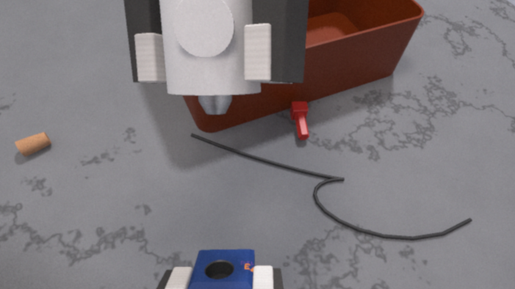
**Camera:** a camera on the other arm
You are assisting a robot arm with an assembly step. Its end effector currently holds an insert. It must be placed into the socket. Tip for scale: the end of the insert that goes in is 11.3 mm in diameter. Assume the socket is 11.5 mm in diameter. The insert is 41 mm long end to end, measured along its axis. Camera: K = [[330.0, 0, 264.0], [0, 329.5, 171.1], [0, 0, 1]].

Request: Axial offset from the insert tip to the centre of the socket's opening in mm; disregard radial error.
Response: 65 mm
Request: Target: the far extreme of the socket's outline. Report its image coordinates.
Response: (218, 260)
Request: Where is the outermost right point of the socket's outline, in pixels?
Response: (233, 267)
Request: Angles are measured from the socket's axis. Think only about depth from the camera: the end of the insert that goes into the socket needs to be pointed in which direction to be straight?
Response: Away from the camera
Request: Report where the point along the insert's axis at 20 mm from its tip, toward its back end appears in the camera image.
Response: (213, 52)
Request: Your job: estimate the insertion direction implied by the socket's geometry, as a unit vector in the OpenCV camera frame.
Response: [0.02, 0.93, 0.38]
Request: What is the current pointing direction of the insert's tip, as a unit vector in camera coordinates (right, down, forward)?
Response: [0.00, 0.96, 0.29]
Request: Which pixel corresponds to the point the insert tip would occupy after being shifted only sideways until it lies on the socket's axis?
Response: (206, 114)
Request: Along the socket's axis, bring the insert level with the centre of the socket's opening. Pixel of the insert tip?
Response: (226, 265)
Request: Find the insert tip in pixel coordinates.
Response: (215, 113)
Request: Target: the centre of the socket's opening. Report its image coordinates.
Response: (219, 269)
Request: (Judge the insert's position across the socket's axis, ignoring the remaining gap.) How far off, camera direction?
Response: 2 mm too far from the camera.
